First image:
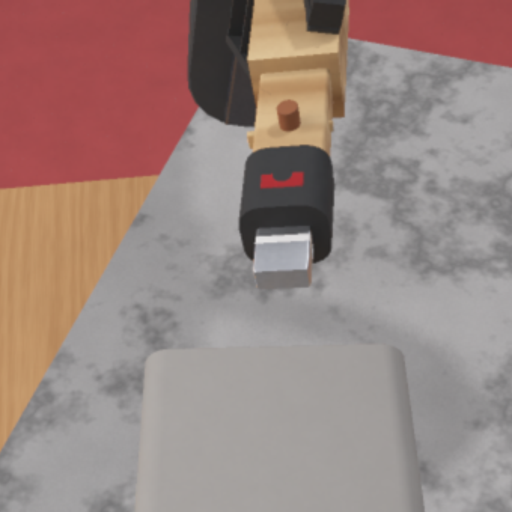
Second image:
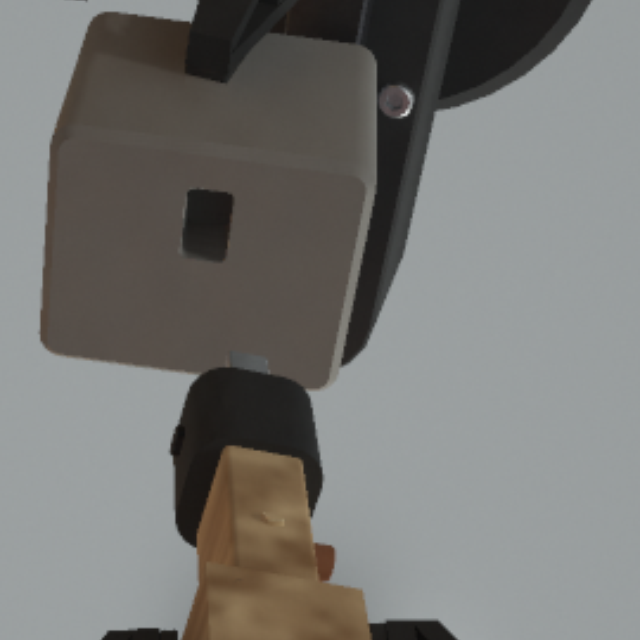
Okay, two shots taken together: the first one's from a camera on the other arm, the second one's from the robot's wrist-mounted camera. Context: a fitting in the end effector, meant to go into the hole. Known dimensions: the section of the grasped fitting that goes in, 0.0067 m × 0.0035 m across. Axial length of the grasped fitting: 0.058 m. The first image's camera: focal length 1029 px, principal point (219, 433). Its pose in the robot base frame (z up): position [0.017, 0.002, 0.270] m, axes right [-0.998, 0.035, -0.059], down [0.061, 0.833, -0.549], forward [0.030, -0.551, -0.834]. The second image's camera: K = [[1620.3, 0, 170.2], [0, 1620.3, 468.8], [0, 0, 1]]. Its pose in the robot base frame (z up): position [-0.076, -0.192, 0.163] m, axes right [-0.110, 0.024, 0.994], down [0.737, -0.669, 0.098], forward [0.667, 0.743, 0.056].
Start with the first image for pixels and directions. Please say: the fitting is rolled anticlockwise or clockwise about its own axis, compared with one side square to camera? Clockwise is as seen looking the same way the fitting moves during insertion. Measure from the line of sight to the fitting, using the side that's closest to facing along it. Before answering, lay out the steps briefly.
Across its leading end, its midline runs from (254, 280) to (309, 278)
Square to the camera, that would run from (254, 277) to (309, 281)
So it's rolled about 10° clockwise
Answer: Clockwise
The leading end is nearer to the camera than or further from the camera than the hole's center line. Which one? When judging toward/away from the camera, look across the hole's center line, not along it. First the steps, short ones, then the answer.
The first image: leading end at (282, 279), hole at (318, 431)
The second image: leading end at (238, 384), hole at (206, 226)
Let g be the gap along the axis, d the offset away from the first image's camera, and s the offset to the right in the first image
s ≈ -3.3 mm
In the first image it looks 18.6 mm out along the axis: 0.79 g - 0.61 d - 0.01 s = 18.6
In the second image it looks 4.9 mm across the axis (right is positive): -1.0 d + 0.03 s = 4.9
Solving: g = 19.6 mm, d = -5.0 mm
Answer: Nearer
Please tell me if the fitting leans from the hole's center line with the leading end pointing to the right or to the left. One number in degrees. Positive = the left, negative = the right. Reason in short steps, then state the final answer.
Leading end at (282, 279)
50 mm back along its center line: (303, 16)
If it were straight, that would be at (272, 48)
The difference has a component of 31.5 px to the right
At about 6.77 px/mm, that's 31.5 / 6.77 = 4.7 mm
Its tail end leans asin(4.7 / 50) = 5° that way, so its leading end points to the left
Answer: 5
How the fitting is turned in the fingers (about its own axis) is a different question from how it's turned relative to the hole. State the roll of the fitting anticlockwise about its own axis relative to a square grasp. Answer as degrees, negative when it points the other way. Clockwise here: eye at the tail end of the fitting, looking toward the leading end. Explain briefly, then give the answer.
Across its leading end, its midline runs from (254, 280) to (309, 278)
Square in the fingers, that would run from (254, 275) to (309, 283)
So it's rolled about 17° clockwise
Answer: -17
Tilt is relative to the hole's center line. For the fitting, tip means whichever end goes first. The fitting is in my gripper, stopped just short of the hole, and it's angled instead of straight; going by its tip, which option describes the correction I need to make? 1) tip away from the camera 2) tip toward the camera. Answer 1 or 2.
2
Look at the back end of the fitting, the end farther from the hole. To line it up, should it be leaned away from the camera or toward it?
Away
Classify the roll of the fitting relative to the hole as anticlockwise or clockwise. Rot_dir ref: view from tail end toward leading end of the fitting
Clockwise
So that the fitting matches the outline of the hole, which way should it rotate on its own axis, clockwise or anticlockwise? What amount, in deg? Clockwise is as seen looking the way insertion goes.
Anticlockwise, 8 deg
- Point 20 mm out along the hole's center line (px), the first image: (310, 305)
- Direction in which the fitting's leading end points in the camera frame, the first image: [-0.09, 0.85, -0.52]
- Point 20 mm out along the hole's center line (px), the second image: (187, 346)
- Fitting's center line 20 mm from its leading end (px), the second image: (250, 521)
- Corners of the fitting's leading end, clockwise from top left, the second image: (228, 348), (267, 355), (247, 419), (209, 412)
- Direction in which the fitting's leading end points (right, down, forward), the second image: [-0.01, -0.57, 0.82]
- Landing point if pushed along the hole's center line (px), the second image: (251, 264)
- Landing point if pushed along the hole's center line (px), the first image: (287, 405)
